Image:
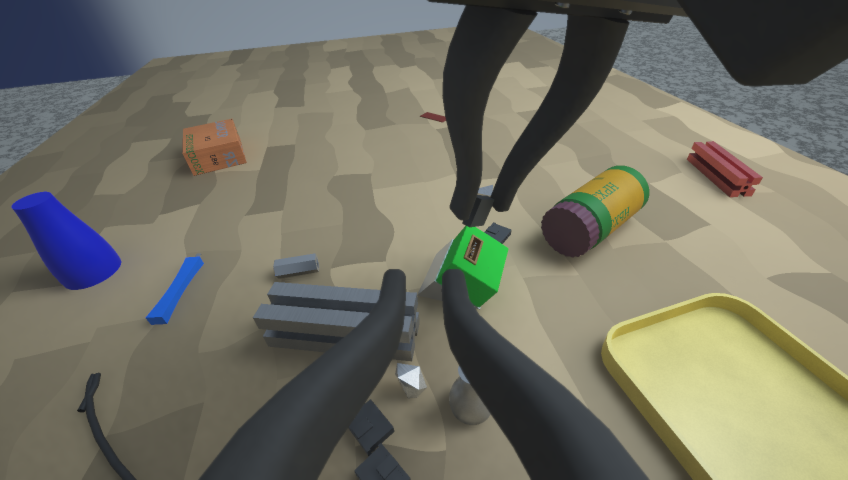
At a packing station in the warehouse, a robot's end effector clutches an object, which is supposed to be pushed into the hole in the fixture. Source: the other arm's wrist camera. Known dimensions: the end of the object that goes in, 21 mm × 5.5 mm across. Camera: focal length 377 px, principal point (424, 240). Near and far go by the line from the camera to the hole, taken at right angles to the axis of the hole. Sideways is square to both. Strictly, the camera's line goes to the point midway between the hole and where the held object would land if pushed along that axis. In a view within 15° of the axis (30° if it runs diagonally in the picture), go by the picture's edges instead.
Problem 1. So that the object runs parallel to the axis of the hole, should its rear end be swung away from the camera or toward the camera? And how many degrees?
Toward, 24 degrees
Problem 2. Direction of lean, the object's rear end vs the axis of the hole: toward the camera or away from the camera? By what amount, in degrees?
Away, 24 degrees
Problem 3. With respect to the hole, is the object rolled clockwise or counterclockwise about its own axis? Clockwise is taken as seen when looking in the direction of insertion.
Clockwise
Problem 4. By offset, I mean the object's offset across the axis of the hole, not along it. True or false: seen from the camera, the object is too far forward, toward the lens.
True
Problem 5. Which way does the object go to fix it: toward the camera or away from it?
Away from the camera, 22.0 mm.
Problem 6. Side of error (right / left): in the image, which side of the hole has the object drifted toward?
Left
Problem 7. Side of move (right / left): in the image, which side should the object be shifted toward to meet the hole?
Right
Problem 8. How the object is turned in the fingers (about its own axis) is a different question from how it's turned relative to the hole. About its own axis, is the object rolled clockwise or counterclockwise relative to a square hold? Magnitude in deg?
Counterclockwise, 25 degrees
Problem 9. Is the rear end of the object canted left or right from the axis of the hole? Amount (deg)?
Left, 18 degrees
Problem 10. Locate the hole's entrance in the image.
(474, 248)
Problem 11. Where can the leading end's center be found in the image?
(473, 224)
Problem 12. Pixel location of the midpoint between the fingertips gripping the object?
(478, 210)
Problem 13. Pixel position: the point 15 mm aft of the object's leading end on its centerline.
(482, 201)
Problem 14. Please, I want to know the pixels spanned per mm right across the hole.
1.5
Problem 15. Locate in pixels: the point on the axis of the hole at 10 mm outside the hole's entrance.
(482, 240)
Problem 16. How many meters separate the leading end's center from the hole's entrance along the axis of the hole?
0.0315 m
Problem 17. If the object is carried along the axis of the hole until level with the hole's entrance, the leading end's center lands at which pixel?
(447, 254)
